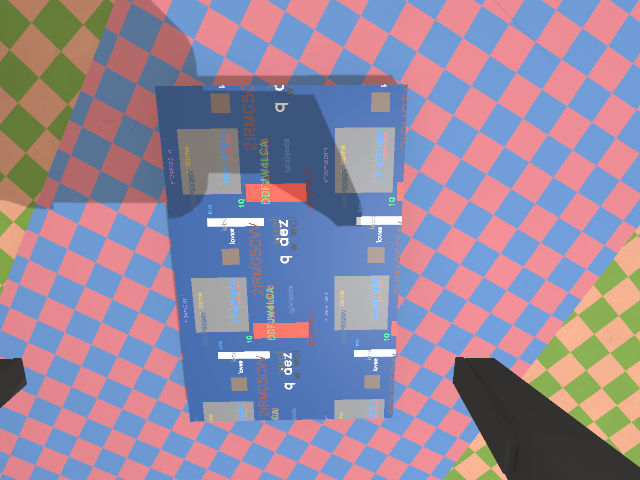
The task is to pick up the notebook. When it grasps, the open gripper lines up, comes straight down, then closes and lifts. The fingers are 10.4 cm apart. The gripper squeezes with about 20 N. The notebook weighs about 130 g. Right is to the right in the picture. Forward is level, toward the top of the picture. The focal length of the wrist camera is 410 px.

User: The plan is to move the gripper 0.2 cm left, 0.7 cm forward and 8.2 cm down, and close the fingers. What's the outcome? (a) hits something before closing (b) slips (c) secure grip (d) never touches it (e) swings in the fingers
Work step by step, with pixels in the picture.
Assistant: Open fingertips: [146, 248] and [387, 249]
Their height above the table: 0.0 cm
Way in: a finger hits the notebook at [396, 249].
Answer: a

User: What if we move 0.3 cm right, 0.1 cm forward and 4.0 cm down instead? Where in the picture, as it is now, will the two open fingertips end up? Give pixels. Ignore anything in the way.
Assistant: [116, 298] and [423, 298]

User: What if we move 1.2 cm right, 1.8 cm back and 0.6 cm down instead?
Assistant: [100, 414] and [484, 412]

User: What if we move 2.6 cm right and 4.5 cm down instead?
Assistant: [187, 296] and [483, 296]

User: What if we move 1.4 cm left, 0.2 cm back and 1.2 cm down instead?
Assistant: [6, 352] and [389, 351]
